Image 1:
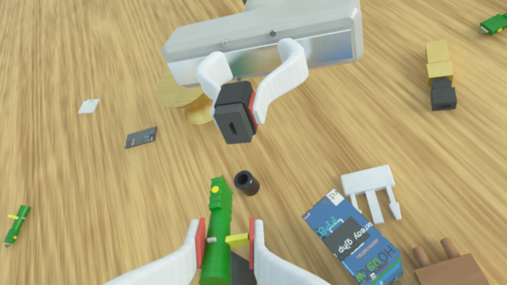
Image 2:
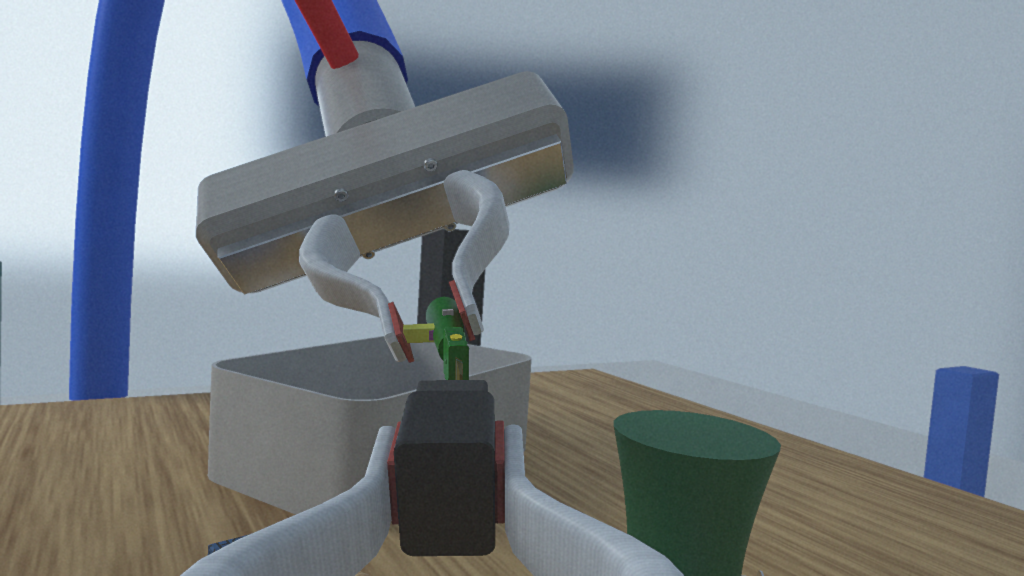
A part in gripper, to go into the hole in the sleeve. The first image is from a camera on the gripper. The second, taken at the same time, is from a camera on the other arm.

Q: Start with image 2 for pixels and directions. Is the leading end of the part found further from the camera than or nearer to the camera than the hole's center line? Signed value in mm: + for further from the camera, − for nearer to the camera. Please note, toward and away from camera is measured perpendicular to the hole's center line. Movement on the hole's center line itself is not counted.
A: 4.5
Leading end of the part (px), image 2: (461, 380)
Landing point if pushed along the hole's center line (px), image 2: (454, 443)
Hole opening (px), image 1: (232, 128)
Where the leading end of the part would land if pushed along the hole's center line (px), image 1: (235, 134)
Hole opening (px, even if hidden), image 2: (454, 426)
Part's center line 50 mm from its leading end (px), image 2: (444, 317)
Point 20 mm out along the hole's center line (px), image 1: (224, 155)
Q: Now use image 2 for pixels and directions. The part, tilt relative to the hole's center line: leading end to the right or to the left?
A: Right
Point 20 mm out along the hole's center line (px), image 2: (458, 383)
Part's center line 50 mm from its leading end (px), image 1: (215, 279)
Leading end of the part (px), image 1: (223, 176)
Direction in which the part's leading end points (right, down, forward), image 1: [0.01, -0.71, 0.70]
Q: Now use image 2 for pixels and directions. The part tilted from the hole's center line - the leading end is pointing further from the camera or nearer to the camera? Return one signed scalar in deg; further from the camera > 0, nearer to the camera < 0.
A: -3.7
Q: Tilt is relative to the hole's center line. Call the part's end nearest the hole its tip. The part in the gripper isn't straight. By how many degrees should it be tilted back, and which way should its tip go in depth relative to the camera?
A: 3.7°, tip away from the camera
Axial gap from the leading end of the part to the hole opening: 29.9 mm
